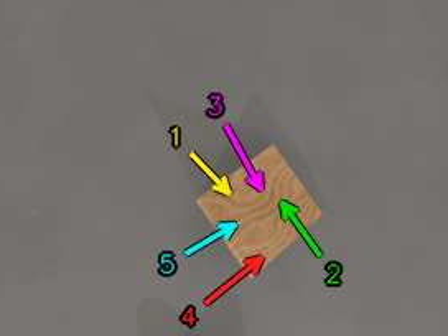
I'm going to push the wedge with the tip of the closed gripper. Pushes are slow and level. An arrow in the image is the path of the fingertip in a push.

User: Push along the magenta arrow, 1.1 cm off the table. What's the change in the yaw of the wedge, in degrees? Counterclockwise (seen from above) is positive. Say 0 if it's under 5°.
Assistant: -26
